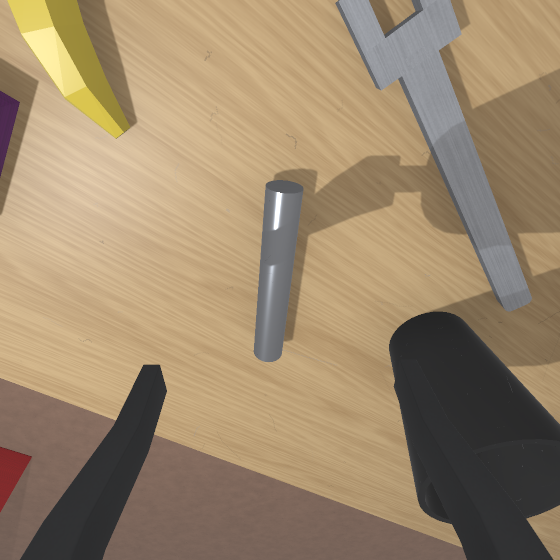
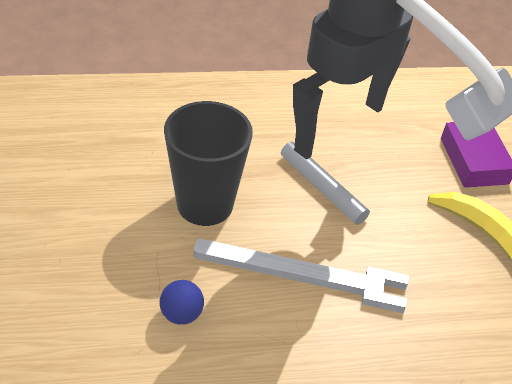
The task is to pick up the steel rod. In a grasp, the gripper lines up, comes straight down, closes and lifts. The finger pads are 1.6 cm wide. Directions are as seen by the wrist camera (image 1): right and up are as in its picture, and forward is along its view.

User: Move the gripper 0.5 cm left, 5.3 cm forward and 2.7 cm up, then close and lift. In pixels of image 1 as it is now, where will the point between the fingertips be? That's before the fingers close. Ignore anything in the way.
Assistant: [271, 302]

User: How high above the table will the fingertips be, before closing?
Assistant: 3.0 cm

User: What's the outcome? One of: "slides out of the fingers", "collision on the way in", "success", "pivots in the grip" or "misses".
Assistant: misses
